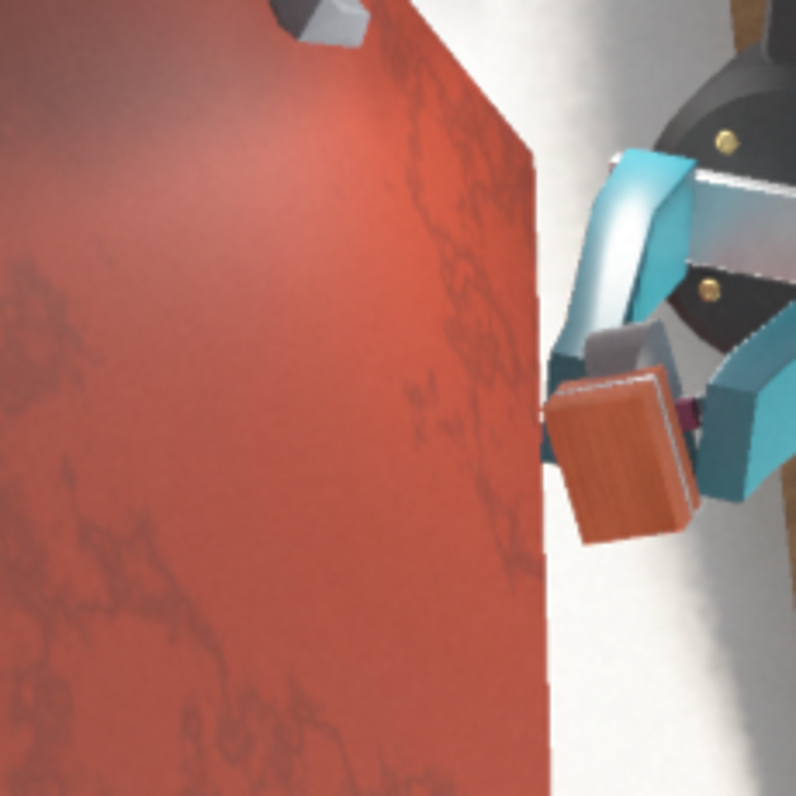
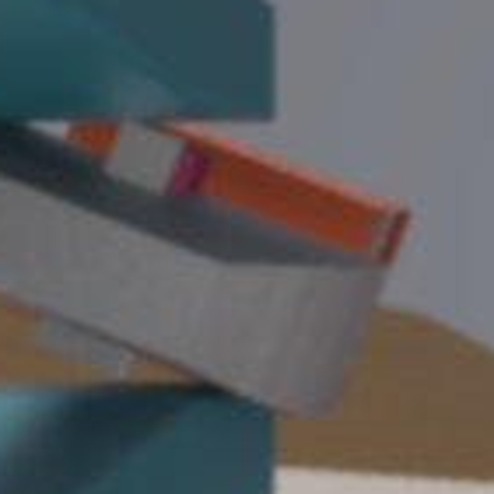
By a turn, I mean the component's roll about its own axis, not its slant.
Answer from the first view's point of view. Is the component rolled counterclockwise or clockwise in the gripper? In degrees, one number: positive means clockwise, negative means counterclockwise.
-22

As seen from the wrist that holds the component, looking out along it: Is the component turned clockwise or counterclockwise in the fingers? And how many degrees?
clockwise, 22°
